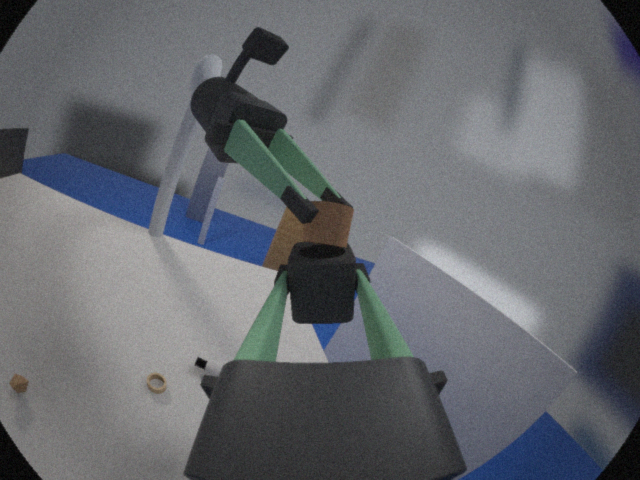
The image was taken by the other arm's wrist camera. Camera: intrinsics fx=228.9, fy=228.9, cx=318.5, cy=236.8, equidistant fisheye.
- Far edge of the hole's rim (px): (322, 244)
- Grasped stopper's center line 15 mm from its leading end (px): (327, 222)
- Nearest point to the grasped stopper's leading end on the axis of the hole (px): (321, 243)
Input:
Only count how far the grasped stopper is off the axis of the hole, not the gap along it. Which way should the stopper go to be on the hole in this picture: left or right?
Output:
left
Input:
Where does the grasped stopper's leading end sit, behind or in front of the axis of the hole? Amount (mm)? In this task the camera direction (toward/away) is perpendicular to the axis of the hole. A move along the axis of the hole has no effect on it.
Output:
Hard to tell from this view: somewhere between 7.0 mm in front and 3.0 mm behind. A closer look or another angle would help.
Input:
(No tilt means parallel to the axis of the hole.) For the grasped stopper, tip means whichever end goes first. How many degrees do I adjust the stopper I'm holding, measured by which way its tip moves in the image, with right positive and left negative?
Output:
9°
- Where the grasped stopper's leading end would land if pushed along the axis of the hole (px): (324, 251)
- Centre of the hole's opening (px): (322, 250)
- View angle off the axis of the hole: 72°
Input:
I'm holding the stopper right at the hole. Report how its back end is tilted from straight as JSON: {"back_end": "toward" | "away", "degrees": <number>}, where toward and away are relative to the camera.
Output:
{"back_end": "away", "degrees": 17}
